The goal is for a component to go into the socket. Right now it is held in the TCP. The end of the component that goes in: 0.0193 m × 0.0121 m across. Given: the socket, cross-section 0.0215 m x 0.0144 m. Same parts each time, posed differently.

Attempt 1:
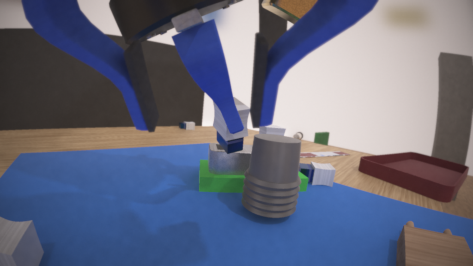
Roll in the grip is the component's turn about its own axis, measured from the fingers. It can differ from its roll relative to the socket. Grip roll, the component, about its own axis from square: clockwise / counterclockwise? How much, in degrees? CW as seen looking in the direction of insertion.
19° counterclockwise
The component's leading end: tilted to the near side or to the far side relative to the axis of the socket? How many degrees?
22° to the far side
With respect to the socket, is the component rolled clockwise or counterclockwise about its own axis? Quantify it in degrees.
19° counterclockwise
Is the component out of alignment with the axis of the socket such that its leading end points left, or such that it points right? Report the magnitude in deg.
3° right
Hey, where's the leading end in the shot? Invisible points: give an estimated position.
[229, 145]
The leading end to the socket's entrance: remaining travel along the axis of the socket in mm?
5.2 mm

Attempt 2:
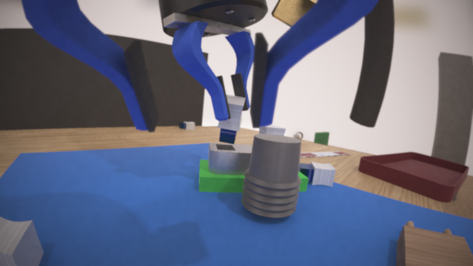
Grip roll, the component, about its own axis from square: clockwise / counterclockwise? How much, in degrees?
24° counterclockwise
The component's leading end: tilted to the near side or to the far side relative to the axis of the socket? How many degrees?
17° to the far side
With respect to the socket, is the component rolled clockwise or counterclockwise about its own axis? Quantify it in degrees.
13° clockwise
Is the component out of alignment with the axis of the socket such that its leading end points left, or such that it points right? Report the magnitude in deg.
3° left
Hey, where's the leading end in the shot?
[228, 137]
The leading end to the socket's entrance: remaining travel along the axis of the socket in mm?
7.8 mm
